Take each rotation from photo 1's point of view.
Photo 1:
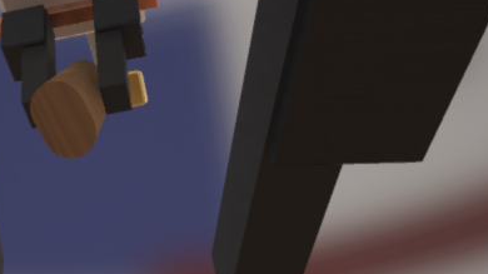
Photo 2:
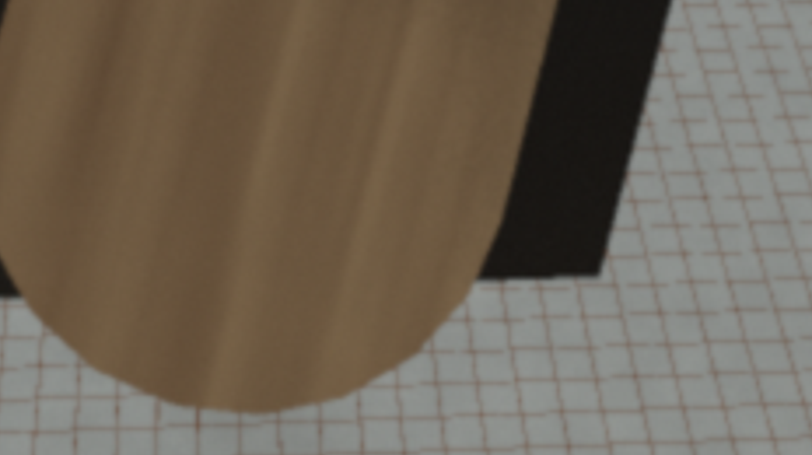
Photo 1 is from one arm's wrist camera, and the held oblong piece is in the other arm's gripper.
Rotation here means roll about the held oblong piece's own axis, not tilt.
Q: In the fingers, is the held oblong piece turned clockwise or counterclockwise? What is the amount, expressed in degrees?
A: counterclockwise, 17°
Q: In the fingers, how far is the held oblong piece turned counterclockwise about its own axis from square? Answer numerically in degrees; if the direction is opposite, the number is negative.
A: +17
